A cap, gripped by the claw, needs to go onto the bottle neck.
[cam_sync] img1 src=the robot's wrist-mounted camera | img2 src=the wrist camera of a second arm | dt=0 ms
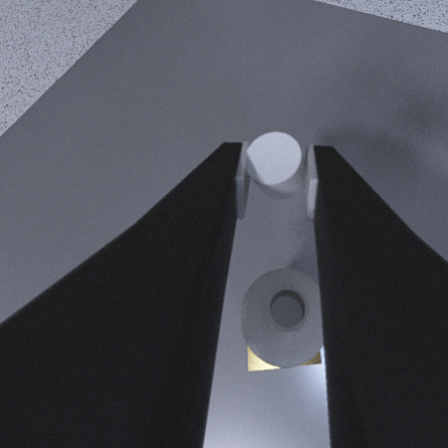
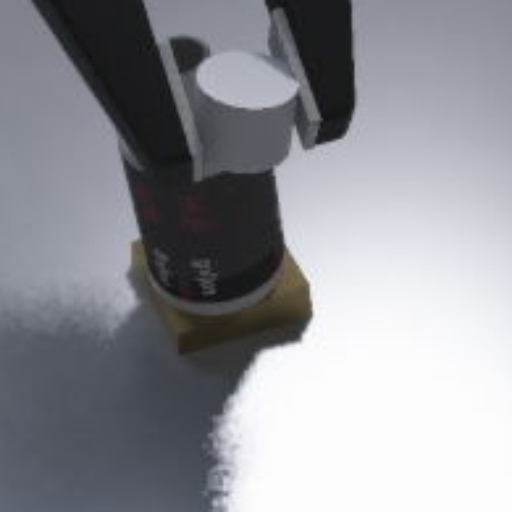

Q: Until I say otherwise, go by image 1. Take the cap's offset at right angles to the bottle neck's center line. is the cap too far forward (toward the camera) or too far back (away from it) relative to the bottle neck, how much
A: too far back, 40.7 mm

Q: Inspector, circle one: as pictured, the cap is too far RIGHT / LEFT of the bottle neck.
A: Left

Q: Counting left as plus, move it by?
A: -6.7 mm

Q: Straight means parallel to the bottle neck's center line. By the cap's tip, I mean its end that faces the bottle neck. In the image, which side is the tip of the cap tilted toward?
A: Right

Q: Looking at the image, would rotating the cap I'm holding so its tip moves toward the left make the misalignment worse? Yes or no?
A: No

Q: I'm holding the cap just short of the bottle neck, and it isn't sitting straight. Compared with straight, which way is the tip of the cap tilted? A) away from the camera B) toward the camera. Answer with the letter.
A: A

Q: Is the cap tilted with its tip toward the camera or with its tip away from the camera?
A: It's tilted 5° with its tip away from the camera.

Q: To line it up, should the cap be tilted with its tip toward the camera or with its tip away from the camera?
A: Tilt it 5° with its tip toward the camera.
